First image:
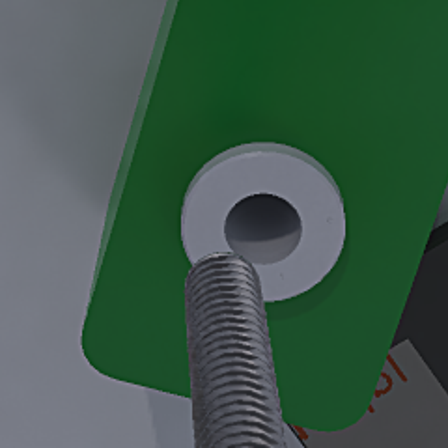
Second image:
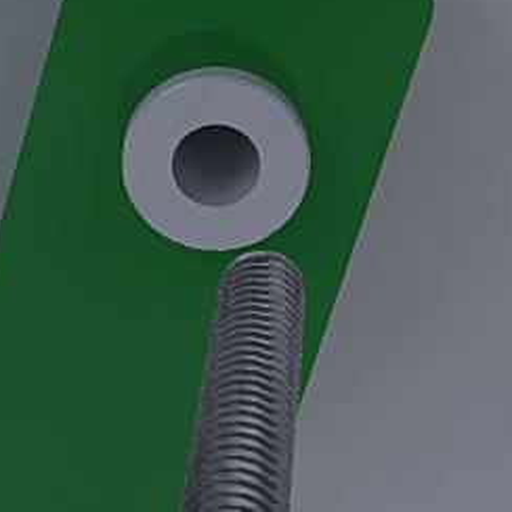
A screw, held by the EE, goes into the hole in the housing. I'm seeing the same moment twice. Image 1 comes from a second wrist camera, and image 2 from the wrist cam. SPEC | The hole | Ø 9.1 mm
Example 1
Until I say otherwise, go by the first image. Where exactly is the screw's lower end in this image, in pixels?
(221,284)
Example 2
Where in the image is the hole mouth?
(263,229)
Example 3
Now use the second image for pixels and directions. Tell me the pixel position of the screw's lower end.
(262,286)
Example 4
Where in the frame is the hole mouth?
(216,166)
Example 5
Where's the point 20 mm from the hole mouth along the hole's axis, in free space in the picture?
(215,251)
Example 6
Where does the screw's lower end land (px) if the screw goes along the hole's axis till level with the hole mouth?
(258,198)
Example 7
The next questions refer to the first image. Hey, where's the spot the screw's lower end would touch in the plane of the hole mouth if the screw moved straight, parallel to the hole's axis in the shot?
(225,201)
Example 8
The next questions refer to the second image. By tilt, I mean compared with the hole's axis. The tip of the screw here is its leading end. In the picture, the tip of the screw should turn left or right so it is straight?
left
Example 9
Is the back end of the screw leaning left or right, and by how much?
Left, 4°
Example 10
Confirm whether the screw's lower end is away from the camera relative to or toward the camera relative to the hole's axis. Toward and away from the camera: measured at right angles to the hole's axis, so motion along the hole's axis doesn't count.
away
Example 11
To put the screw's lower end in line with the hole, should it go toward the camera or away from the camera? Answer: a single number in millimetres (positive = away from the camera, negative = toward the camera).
-3.6
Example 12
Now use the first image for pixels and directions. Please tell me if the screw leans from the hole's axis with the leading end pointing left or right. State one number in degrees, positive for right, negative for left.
-4
